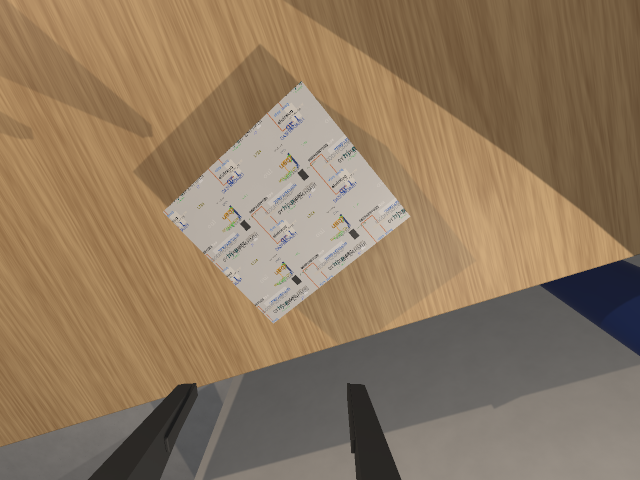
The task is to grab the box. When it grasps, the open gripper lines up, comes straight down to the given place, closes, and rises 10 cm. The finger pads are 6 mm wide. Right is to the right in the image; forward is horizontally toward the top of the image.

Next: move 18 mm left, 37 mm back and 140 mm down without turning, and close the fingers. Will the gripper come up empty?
Yes.
